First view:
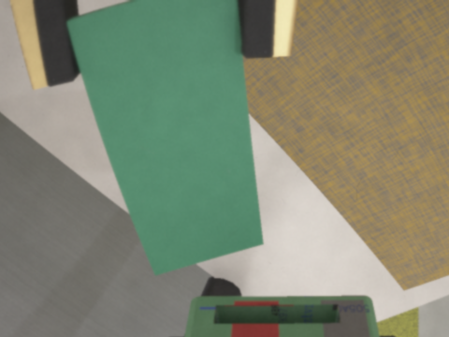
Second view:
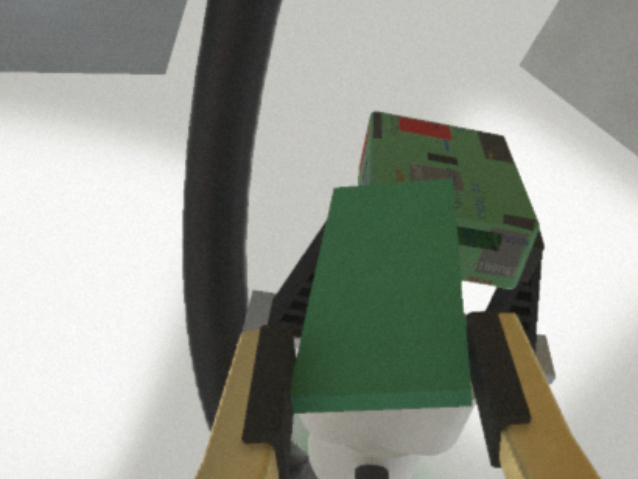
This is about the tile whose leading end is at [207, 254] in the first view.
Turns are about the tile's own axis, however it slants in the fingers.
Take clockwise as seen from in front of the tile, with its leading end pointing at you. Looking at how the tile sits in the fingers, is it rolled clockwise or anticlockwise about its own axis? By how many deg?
5° clockwise
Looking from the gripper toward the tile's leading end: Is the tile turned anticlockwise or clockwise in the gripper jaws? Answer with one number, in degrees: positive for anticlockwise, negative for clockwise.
5
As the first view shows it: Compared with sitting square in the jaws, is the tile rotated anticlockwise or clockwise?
Anticlockwise
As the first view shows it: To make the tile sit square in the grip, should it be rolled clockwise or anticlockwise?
Clockwise
